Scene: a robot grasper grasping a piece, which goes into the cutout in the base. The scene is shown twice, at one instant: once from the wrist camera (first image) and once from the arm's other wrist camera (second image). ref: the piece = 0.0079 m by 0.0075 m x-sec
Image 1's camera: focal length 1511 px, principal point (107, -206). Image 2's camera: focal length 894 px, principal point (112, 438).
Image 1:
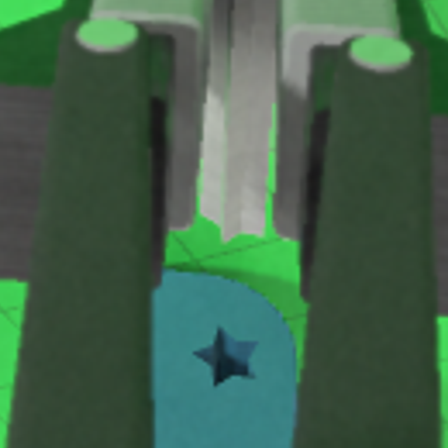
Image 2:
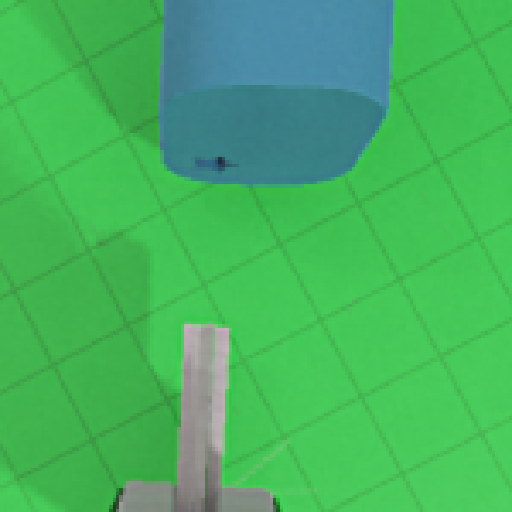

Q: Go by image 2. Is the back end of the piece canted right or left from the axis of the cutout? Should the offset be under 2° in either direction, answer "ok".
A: ok

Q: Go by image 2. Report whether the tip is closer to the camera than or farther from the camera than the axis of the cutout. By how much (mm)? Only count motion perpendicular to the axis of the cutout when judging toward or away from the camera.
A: 0.0 mm

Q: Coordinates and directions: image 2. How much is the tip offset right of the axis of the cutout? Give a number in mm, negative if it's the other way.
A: 0.0
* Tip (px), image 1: (235, 216)
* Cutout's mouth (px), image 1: (228, 357)
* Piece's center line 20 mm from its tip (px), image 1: (241, 99)
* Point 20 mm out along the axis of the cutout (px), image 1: (233, 259)
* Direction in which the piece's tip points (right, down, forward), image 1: [0.02, 0.81, 0.59]
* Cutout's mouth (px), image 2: (213, 164)
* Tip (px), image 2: (205, 327)
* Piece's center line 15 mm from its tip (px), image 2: (200, 414)
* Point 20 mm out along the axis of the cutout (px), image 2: (207, 280)
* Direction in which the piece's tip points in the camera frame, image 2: [0.05, -1.00, 0.00]
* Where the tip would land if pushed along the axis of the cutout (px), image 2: (213, 164)
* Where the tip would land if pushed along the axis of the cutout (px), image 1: (228, 356)
